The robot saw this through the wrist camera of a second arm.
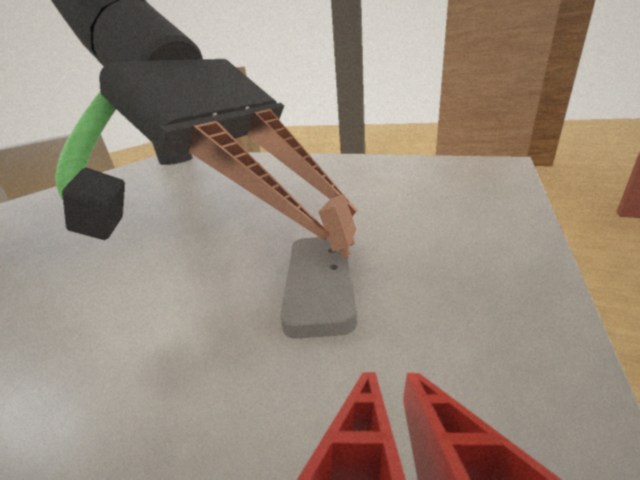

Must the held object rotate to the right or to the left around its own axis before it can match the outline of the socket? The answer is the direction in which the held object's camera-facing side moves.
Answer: Right
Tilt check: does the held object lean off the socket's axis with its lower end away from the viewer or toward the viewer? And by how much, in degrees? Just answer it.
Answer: 12 degrees toward
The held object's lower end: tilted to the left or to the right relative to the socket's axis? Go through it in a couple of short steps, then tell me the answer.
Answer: Lower end at (349, 250)
30 mm back along its center line: (336, 214)
If it were straight, that would be at (347, 215)
The difference has a component of 10.6 px to the left
At about 1.35 px/mm, that's 10.6 / 1.35 = 7.9 mm
Its back end leans asin(7.9 / 30) = 15° that way, so its lower end points to the right
Answer: Right
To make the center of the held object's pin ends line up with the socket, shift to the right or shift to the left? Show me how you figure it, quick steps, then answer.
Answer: Lower end at (349, 250), socket at (332, 258)
Gap along the axis ≈ 2.8 mm
Pushed straight in, it lands at (349, 253)
Its miss has a component of 16.9 px to the right
Scale that way ≈ 1.29 px/mm
Offset = 16.9 / 1.29 = 13.1 mm
Answer: Left
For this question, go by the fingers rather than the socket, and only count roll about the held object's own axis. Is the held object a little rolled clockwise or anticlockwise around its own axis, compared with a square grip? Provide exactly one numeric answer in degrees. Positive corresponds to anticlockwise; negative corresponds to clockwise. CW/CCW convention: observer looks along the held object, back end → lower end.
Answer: 21
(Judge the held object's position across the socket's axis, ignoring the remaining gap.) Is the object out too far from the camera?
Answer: Yes
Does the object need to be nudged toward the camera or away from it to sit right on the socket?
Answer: Toward it
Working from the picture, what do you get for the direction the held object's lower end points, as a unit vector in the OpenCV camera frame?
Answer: [0.34, 0.91, 0.26]
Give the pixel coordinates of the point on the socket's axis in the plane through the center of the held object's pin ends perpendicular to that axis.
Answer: (332, 255)
